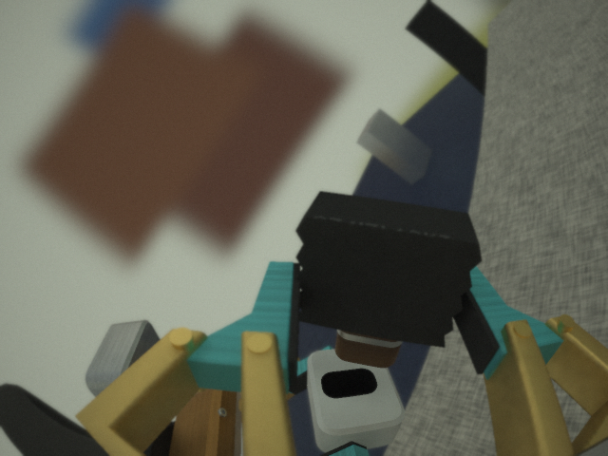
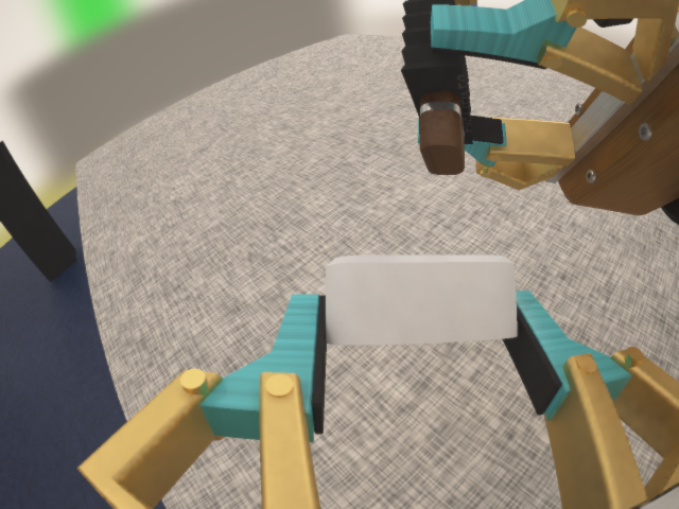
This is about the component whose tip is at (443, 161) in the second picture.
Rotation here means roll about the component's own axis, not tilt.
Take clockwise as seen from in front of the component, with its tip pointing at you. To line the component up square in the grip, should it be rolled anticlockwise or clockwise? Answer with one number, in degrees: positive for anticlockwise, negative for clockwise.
-16
